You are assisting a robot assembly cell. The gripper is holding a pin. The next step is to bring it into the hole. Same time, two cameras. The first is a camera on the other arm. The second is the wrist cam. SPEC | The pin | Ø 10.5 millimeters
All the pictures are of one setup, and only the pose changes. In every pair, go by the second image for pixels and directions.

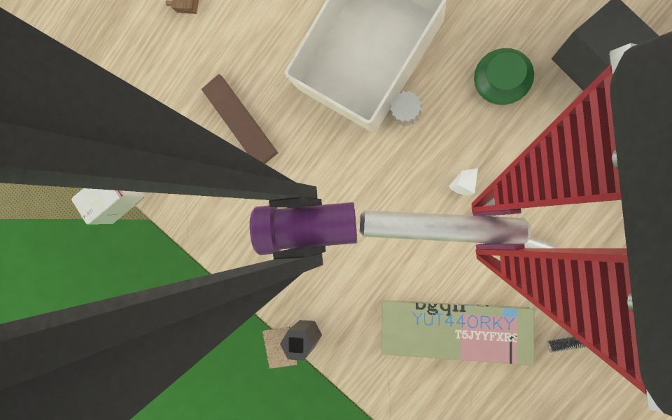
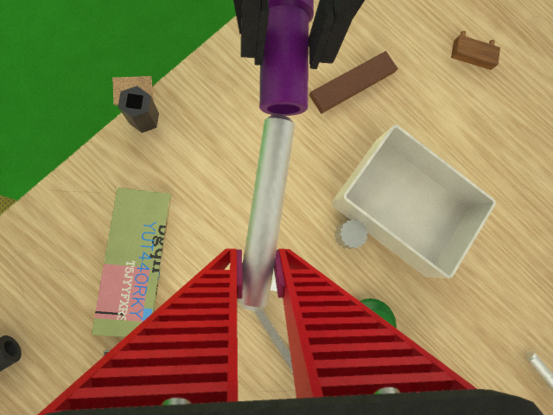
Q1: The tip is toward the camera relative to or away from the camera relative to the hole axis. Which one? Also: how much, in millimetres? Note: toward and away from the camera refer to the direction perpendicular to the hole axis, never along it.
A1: Away, 4.7 mm

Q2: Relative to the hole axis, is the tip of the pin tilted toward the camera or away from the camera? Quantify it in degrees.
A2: Away, 0.7°

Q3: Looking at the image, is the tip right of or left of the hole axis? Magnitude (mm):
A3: Left, 1.0 mm

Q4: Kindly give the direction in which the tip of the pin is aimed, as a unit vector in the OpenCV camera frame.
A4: [0.15, -0.99, 0.04]

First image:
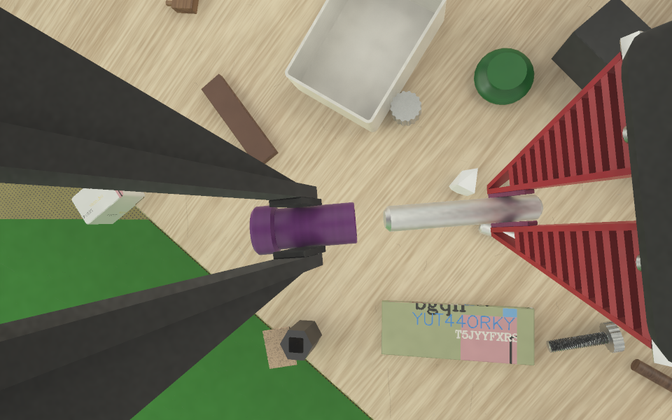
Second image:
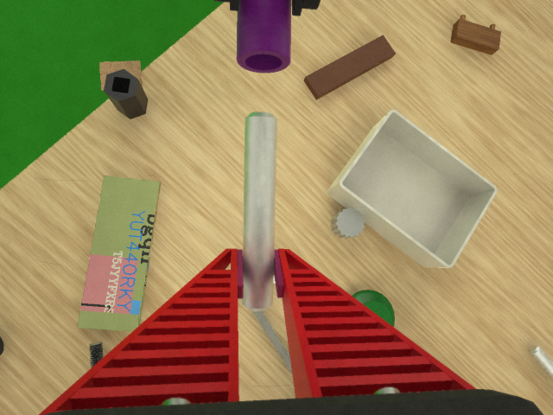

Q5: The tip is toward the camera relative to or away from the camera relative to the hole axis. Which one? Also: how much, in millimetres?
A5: Away, 11.6 mm

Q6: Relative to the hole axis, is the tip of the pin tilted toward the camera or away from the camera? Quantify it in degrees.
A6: Toward, 5.6°

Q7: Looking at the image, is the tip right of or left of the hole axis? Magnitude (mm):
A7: Left, 0.6 mm

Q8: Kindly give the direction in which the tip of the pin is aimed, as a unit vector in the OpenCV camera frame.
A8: [0.02, -1.00, -0.07]

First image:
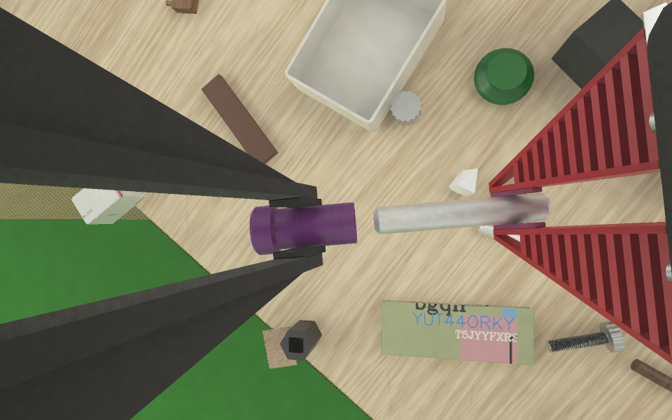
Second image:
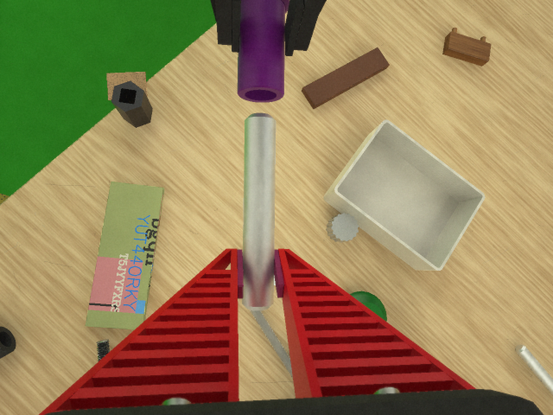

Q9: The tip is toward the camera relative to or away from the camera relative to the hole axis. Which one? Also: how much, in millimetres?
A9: 0.0 mm

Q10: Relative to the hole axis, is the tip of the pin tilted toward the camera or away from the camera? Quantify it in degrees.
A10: 0.0°

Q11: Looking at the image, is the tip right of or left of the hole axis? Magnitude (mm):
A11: 0.0 mm

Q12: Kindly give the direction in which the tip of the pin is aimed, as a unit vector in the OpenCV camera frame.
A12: [0.01, -1.00, 0.03]

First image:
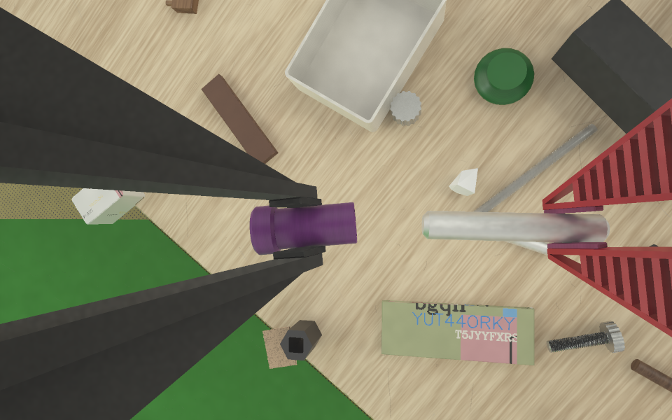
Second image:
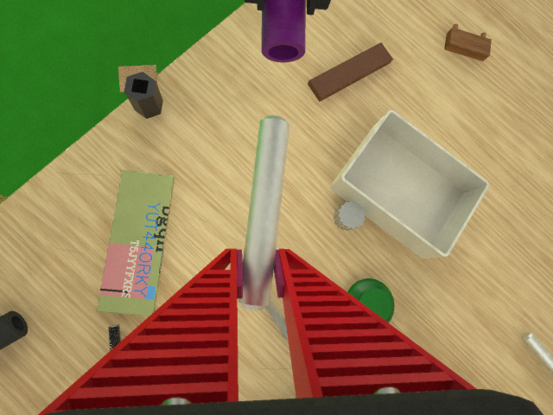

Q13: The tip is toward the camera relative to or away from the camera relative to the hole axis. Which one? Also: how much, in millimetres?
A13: Toward, 2.5 mm

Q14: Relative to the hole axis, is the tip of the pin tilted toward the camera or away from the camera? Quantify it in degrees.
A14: Away, 2.3°

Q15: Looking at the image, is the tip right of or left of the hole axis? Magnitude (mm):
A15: Left, 2.6 mm

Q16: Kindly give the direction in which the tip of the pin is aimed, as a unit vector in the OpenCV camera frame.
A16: [0.11, -0.99, 0.09]

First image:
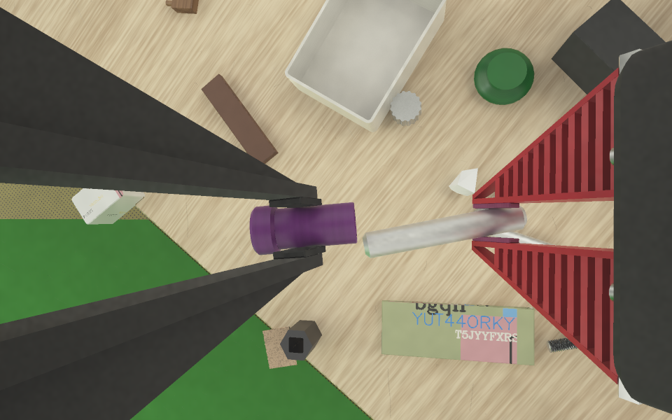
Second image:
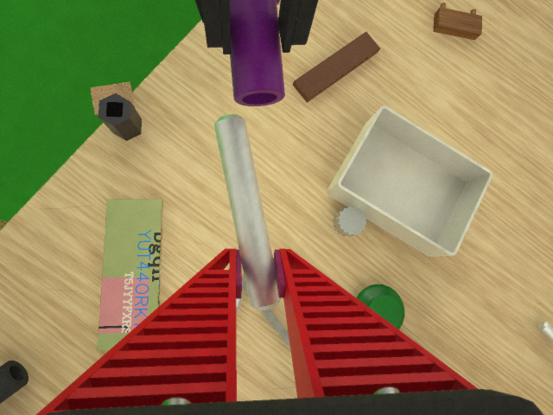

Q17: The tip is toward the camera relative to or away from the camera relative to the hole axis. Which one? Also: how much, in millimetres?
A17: Away, 9.7 mm

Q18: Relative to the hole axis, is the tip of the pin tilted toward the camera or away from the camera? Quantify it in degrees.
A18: Toward, 0.5°

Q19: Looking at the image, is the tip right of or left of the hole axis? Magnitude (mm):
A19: Left, 10.4 mm

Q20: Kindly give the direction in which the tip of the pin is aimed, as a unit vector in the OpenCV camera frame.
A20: [-0.20, -0.98, 0.00]
